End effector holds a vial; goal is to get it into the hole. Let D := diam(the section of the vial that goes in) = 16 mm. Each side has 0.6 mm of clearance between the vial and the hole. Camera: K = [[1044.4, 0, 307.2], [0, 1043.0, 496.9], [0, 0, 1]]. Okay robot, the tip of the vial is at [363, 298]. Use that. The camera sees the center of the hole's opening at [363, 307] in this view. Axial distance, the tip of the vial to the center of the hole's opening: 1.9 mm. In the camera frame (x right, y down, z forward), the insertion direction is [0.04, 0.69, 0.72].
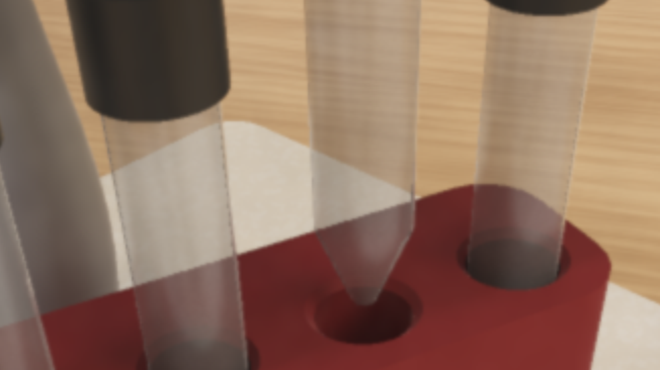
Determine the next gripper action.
It's lined up and straight, so guide it straight in.
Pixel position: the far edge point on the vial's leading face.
[363, 291]
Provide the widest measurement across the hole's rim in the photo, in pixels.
100 px
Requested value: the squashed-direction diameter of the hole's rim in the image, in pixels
59 px
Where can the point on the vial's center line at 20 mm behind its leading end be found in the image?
[363, 192]
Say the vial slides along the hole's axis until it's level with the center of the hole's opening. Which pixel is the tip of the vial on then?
[363, 308]
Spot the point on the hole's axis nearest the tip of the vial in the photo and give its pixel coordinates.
[363, 298]
